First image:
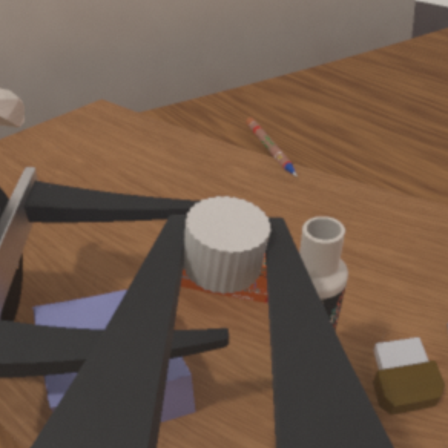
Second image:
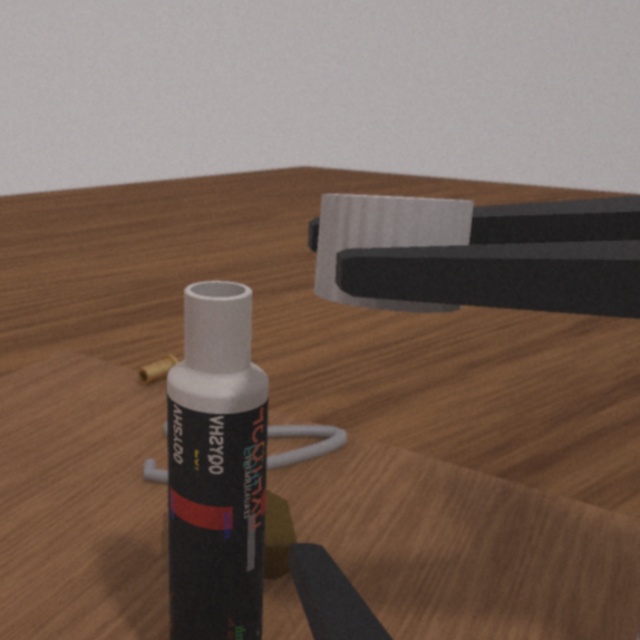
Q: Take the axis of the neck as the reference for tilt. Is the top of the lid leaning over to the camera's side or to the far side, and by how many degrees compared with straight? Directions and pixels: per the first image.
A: To the camera's side, 3 degrees.

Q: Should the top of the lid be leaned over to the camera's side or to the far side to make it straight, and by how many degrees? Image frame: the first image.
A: To the far side, 3 degrees.

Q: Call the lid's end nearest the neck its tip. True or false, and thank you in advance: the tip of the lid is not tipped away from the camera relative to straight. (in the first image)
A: False

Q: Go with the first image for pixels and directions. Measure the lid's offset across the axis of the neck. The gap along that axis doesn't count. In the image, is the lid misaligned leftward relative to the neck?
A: Yes

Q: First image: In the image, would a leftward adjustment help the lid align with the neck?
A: No

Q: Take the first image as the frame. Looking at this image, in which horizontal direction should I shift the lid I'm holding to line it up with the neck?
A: To the right.

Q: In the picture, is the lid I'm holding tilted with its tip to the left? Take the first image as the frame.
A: Yes

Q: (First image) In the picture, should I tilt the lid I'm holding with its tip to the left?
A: No

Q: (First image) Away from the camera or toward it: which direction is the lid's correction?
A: Away from the camera.

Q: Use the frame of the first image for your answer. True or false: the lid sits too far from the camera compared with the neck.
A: False
